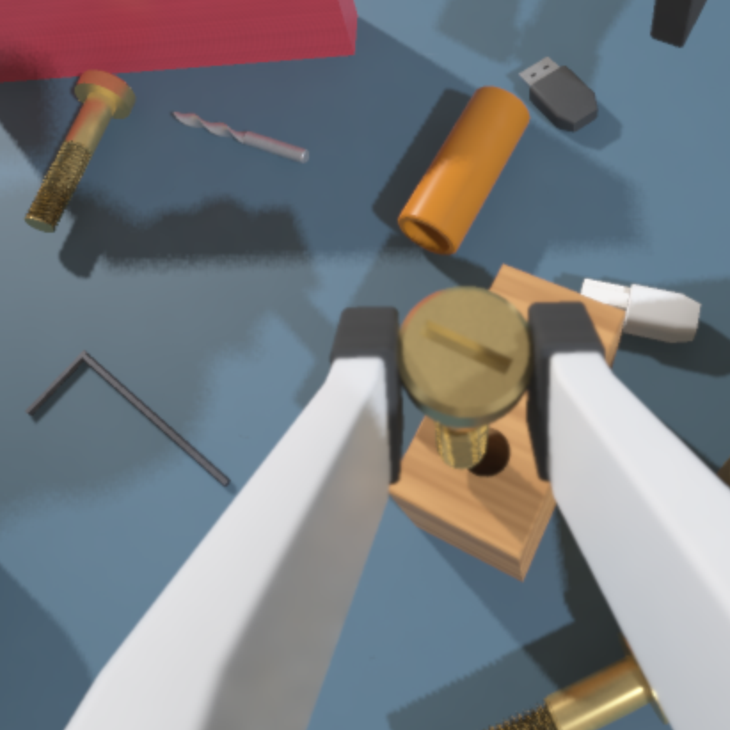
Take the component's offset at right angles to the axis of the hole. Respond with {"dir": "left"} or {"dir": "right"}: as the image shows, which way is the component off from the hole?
{"dir": "left"}
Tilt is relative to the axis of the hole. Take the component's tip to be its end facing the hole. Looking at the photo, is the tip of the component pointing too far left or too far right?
It's pointing too far left.
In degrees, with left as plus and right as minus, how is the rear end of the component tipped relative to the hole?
-6°
